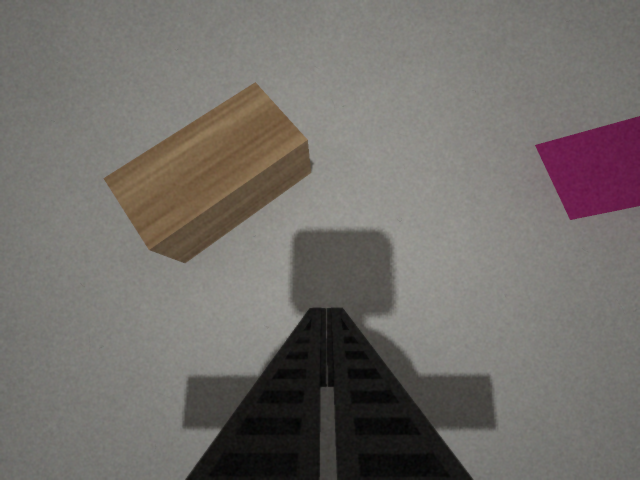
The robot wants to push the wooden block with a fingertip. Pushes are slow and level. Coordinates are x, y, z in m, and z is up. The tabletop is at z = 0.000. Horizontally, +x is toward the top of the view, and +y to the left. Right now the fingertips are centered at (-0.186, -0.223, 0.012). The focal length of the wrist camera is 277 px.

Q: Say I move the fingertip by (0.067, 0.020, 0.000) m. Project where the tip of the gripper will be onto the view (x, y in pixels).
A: (278, 151)

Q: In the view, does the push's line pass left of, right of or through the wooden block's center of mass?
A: Right of it

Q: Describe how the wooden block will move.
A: It slides, and turns counterclockwise by about 20° (seen from above).
